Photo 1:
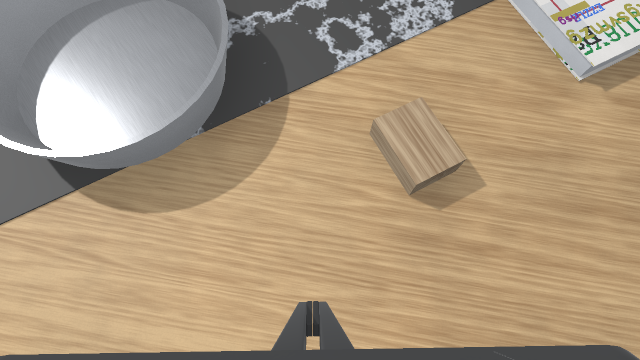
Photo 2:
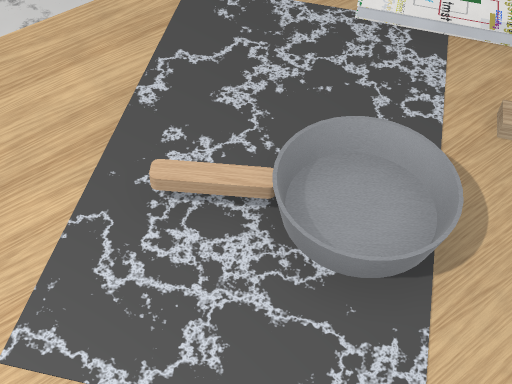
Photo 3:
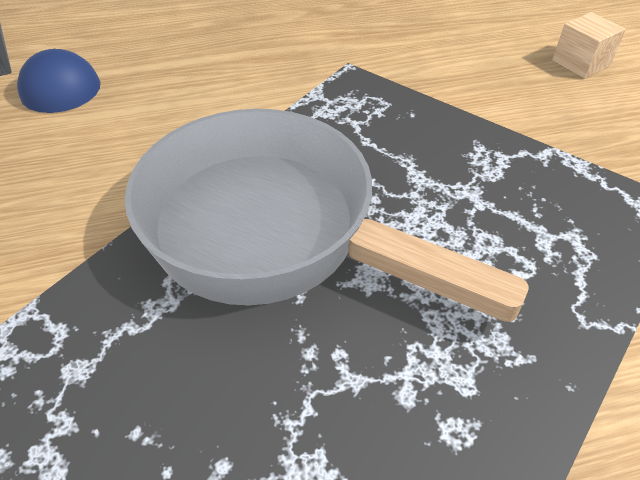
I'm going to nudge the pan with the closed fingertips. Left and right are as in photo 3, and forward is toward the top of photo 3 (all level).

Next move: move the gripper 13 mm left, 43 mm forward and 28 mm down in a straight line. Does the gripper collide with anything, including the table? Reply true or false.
false
